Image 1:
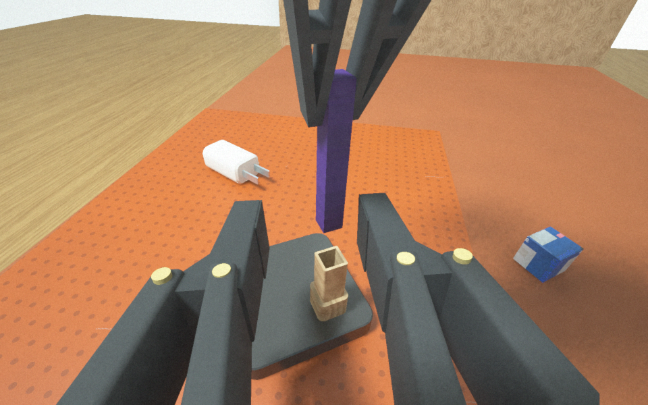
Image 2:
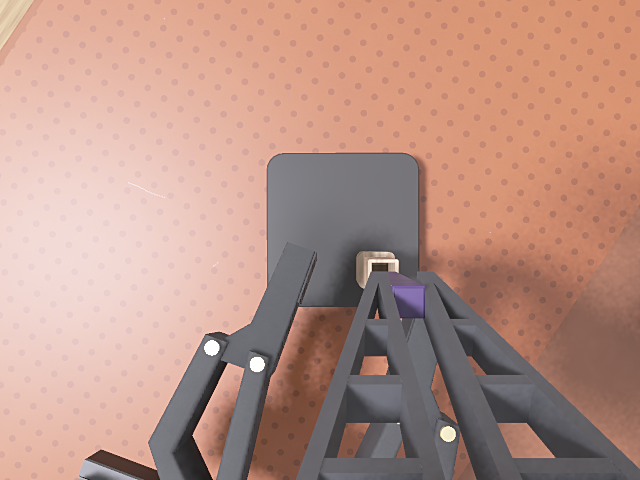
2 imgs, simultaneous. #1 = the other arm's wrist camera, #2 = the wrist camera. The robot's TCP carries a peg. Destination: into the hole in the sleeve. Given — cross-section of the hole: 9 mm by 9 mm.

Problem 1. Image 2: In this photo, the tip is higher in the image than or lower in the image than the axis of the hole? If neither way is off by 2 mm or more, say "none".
none
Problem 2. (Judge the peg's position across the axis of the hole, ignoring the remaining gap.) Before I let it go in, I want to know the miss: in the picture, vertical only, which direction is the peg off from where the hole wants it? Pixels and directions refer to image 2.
Down
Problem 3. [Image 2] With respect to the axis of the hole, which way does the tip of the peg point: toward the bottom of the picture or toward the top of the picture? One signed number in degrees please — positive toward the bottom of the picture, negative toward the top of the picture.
0
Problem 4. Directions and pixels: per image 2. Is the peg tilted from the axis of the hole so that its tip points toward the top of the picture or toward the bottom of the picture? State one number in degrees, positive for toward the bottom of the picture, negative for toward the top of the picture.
0
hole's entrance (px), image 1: (330, 258)
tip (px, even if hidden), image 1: (328, 225)
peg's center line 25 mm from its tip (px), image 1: (331, 171)
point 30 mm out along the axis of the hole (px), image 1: (334, 206)
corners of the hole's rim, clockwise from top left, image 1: (317, 253), (335, 248), (344, 262), (325, 268)
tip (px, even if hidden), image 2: (383, 282)
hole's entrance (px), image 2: (383, 274)
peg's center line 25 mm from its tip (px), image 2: (392, 289)
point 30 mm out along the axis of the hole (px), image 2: (393, 280)
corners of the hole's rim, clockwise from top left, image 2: (371, 262), (395, 262), (395, 286), (371, 286)
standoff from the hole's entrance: 22 mm
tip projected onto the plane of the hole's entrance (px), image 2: (376, 277)
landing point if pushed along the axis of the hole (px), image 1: (326, 261)
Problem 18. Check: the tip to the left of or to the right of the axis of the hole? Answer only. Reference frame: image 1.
left
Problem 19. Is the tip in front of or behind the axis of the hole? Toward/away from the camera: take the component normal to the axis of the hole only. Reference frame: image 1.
in front
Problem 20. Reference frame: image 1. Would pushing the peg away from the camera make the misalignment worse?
No
